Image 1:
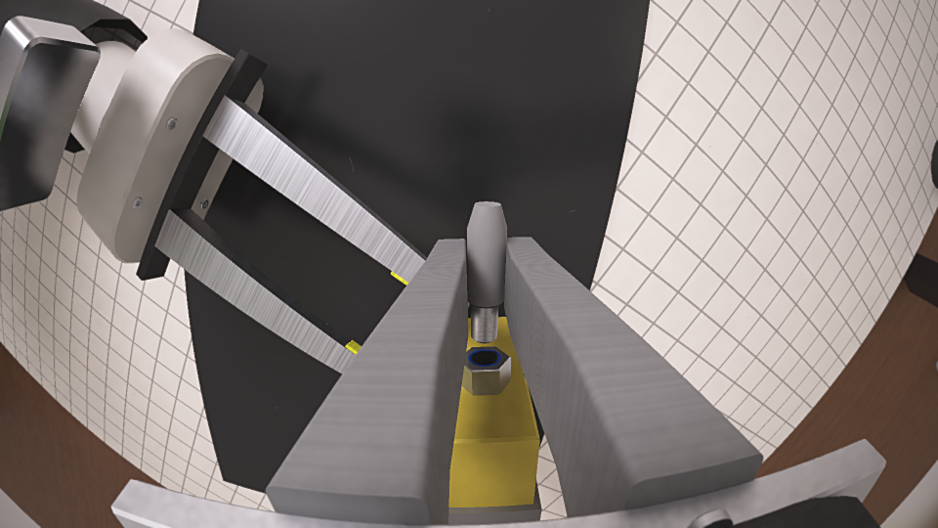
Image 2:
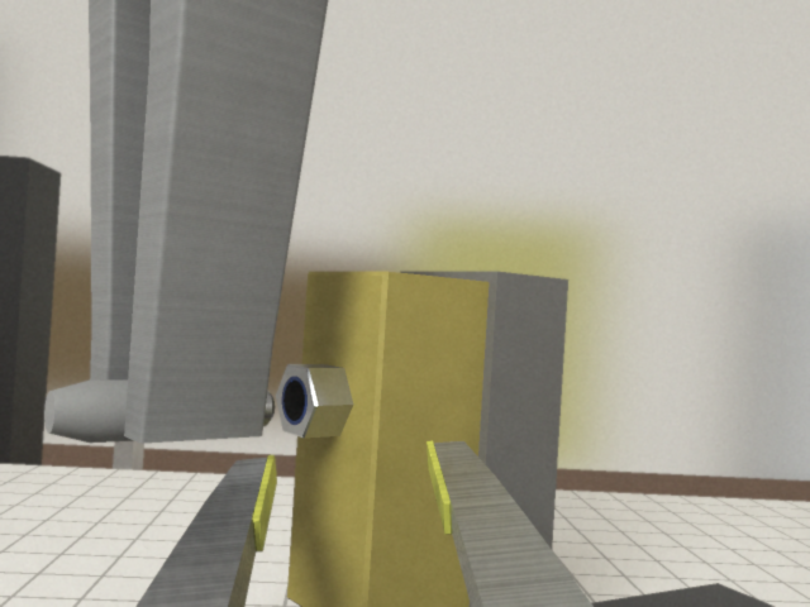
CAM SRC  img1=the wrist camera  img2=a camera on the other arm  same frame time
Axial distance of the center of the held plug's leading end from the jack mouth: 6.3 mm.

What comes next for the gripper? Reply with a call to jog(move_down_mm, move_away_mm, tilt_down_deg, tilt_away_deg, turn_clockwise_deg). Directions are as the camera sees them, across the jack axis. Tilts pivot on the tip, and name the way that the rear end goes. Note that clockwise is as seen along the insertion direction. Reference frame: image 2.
jog(-1.2, -0.1, 0, -2, 0)
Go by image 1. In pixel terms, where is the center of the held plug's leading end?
(483, 339)
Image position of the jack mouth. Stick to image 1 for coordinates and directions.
(484, 357)
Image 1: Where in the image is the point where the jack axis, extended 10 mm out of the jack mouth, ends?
(484, 330)
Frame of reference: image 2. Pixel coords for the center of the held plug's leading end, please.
(268, 407)
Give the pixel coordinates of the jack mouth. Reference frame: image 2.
(294, 400)
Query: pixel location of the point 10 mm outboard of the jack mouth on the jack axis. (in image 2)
(253, 401)
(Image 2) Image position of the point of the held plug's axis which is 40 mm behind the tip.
(68, 411)
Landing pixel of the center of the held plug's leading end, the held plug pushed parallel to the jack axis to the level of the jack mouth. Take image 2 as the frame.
(294, 406)
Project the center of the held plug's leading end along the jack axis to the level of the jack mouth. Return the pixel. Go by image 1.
(484, 355)
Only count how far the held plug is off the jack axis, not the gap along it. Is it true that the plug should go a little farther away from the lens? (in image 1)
No
